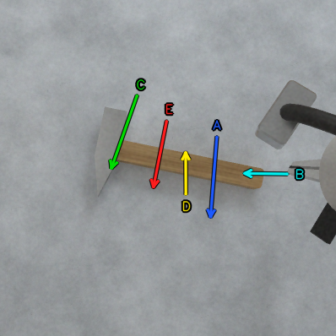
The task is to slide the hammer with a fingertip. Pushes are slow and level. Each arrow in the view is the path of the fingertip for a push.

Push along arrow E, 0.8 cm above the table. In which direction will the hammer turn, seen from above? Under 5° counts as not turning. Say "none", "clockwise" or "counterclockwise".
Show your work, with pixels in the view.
The push goes from (166, 121) to (153, 187).
In the view, it goes mostly down.
The center of mass is at (116, 147).
The push's line passes right of the center of mass.
Pushing down, right of the center of mass, turns it clockwise.
Answer: clockwise
